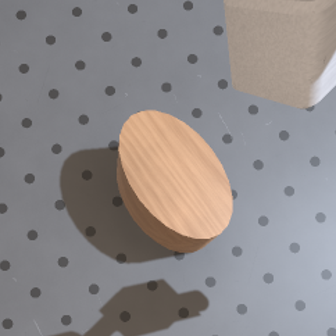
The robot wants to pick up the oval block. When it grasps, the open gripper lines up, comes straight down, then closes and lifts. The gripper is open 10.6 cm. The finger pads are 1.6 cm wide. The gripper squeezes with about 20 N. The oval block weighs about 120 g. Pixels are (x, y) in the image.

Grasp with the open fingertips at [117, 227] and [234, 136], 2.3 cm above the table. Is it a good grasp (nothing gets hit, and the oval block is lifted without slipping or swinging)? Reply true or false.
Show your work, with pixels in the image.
Way in: clear.
The fingers overlap it by 2.1 cm from their tips.
Width at the pads: 5.7 cm
Once gripped, the pads press on it head-on.
Weight: about 120 g
Center of mass: [169, 187], 0.0 cm horizontally from the middle of where it's gripped
The pads can hold that.
Answer: true
